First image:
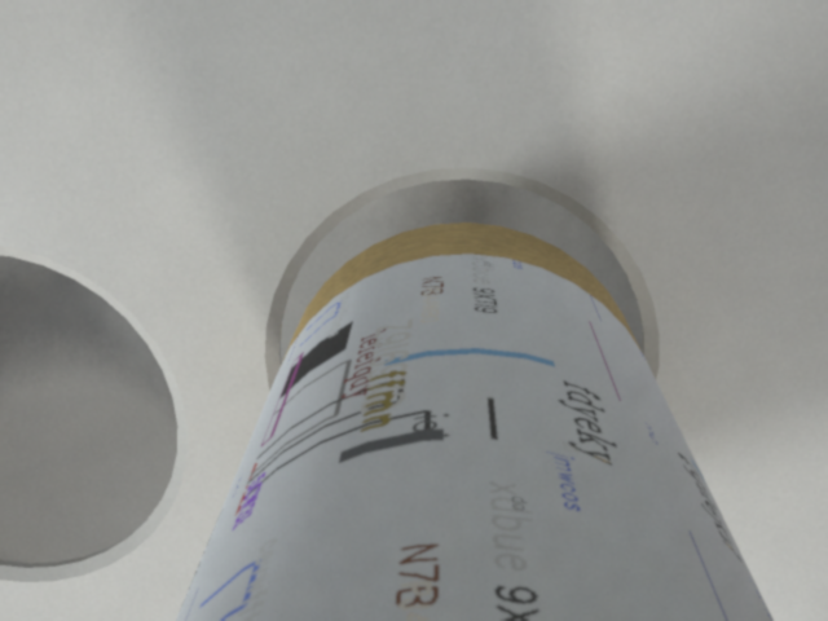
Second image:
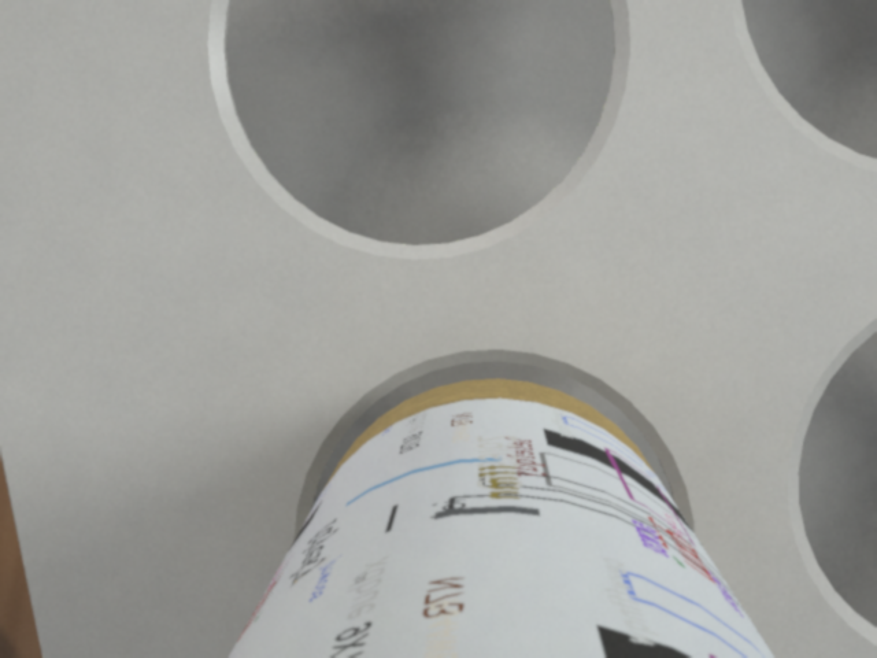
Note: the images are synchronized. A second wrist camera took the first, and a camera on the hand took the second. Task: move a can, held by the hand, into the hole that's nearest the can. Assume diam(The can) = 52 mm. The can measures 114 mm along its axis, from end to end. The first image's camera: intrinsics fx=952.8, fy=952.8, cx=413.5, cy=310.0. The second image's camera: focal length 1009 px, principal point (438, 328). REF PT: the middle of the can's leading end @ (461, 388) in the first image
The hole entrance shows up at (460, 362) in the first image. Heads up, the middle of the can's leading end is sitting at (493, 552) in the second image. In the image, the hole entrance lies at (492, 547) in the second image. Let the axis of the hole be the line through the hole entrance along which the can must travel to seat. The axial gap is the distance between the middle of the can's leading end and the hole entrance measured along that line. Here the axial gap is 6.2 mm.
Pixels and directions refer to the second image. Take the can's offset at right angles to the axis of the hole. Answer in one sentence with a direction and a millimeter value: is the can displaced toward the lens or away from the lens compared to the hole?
It is displaced 1.5 mm toward the lens.
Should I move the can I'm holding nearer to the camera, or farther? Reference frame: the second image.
I should move it farther.
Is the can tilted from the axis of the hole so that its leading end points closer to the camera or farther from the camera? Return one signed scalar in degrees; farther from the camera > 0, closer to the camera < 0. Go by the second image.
0
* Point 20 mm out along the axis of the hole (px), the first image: (462, 421)
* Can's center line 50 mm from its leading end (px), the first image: (467, 599)
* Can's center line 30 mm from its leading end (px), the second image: (495, 639)
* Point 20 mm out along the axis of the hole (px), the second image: (494, 598)
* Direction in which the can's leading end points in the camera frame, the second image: [0.04, -0.12, 0.99]
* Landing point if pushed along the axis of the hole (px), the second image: (492, 538)
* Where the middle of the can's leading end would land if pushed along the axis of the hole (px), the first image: (460, 370)
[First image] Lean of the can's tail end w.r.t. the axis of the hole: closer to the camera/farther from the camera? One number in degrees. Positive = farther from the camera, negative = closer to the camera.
0
